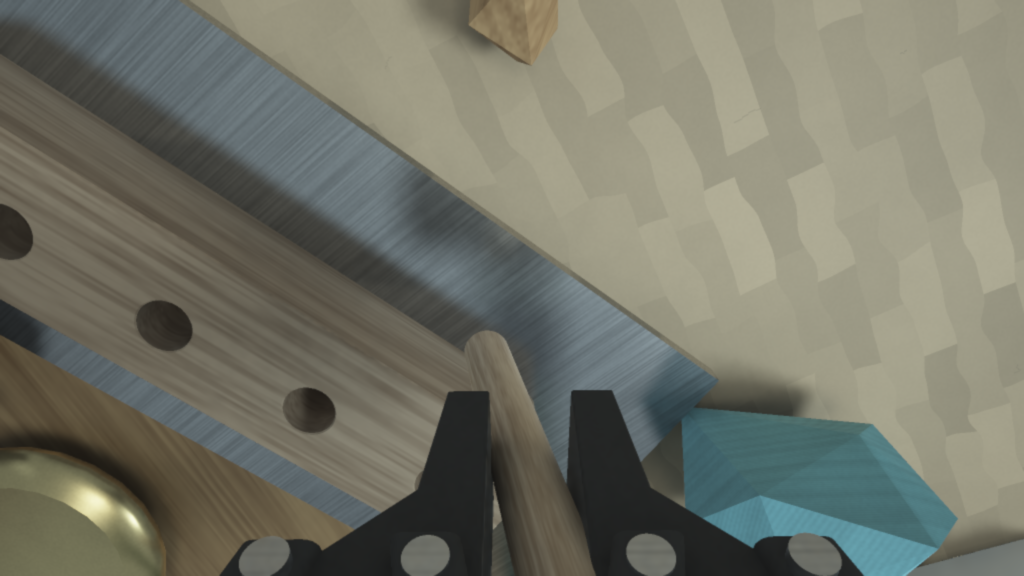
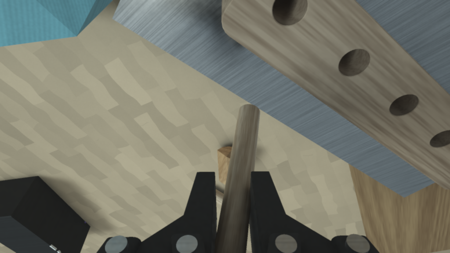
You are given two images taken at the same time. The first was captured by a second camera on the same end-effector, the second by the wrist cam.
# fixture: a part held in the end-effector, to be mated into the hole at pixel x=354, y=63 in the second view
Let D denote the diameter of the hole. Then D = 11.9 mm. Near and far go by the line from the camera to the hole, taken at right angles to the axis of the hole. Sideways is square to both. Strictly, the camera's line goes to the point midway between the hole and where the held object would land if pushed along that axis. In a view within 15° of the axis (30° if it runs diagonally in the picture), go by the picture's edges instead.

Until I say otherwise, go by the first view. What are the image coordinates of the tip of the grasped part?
[486, 351]
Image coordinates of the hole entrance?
[308, 411]
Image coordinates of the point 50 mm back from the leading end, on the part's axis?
[533, 497]
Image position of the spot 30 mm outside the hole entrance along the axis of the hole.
[257, 501]
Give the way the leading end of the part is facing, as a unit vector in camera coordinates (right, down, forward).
[-0.15, -0.28, 0.95]
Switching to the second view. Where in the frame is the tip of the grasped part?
[249, 112]
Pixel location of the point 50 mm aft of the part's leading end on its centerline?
[233, 226]
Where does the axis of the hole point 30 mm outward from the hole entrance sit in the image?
[389, 110]
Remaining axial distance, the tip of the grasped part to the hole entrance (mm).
7 mm
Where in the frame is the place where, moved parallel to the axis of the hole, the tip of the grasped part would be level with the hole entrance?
[248, 102]
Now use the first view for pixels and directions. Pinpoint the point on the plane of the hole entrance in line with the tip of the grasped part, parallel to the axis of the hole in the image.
[487, 336]
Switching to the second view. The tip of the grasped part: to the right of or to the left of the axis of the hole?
left
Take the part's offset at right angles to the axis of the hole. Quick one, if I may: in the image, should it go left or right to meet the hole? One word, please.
right
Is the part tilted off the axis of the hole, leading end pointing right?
yes
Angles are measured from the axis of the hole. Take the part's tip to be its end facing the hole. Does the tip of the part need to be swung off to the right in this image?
No.
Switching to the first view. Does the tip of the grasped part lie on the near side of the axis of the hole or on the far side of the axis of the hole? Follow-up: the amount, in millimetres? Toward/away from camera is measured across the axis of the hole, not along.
near side, 32 mm
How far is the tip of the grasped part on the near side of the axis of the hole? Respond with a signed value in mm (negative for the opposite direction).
32
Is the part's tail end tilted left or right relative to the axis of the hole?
right
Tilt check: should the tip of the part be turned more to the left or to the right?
right
